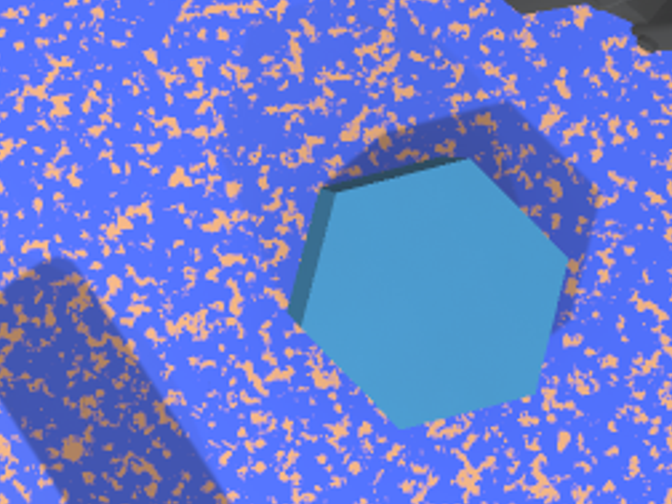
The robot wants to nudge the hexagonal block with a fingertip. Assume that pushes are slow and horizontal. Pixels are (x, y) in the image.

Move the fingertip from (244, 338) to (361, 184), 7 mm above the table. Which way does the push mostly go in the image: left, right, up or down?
up

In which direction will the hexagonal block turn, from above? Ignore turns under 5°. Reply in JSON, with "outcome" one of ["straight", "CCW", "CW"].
{"outcome": "CW"}
